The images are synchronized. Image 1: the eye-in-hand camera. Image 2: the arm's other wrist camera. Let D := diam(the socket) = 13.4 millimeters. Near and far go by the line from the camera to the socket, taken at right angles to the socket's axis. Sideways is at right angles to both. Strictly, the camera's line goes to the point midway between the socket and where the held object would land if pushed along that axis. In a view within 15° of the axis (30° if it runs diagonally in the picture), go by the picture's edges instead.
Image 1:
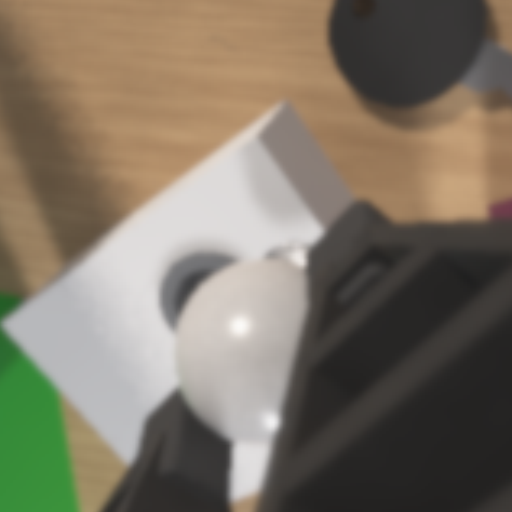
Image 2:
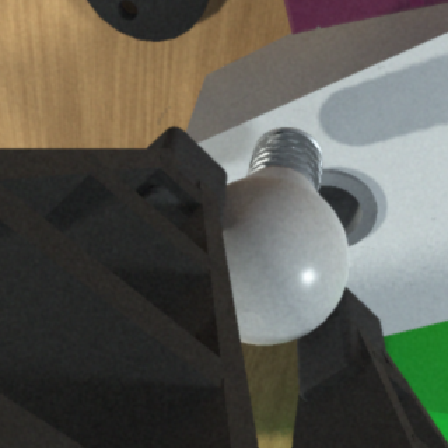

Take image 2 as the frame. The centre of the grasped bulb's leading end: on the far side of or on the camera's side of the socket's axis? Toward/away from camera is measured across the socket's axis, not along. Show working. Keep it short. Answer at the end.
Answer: Image 2: leading end at (288, 156), socket at (325, 213)
Image 1: leading end at (295, 276), socket at (211, 305)
Let g be the gap along the axis, d the offset away from image 2's camera, and s the offset to the right in image 2
s ≈ -7.7 mm
In image 2 it looks -9.0 mm out along the axis: 0.65 g + 0.76 d + 0.04 s = -9.0
In image 1 it looks 8.8 mm across the axis (right is positive): -0.83 d + 0.55 s = 8.8
Solving: g = 5.0 mm, d = -15.7 mm
So: camera's side
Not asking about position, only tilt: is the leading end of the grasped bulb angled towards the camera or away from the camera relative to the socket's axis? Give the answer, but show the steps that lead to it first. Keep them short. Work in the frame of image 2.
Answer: If it were straight, the grasped bulb would be seen about 36° from end-on
It's seen about 34° from end-on
Its tail end leans 36 - 34 = 2° towards the camera, so its leading end points away from the camera
So: away
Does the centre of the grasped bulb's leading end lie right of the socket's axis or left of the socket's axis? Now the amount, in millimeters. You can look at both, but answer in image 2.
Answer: left, 7.7 mm
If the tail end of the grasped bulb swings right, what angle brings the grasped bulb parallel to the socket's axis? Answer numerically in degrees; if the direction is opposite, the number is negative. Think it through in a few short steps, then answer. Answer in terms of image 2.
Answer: Leading end at (288, 156)
30 mm back along its center line: (260, 279)
If it were straight, that would be at (267, 286)
The difference has a component of 8.2 px left
At about 7.37 px/mm, that's 8.2 / 7.37 = 1.1 mm
Its tail end leans asin(1.1 / 30) = 2° that way, so its leading end points right
So: 2
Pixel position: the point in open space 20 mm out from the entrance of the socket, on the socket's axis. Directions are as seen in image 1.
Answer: (176, 364)
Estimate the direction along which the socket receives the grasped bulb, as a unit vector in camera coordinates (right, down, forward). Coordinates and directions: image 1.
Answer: [0.21, -0.50, 0.84]
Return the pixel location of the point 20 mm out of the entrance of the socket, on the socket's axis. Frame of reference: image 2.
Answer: (318, 291)
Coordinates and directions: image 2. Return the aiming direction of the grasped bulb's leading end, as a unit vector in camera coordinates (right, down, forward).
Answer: [0.17, -0.68, 0.72]
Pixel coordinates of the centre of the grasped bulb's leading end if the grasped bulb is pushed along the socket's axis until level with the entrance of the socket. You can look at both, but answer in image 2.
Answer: (291, 139)
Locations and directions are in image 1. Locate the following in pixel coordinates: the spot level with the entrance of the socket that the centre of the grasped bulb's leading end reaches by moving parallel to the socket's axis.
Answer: (300, 264)
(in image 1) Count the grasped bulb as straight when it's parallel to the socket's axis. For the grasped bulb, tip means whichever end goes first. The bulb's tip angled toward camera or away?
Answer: away
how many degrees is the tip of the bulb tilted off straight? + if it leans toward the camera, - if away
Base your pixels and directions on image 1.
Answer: -3°
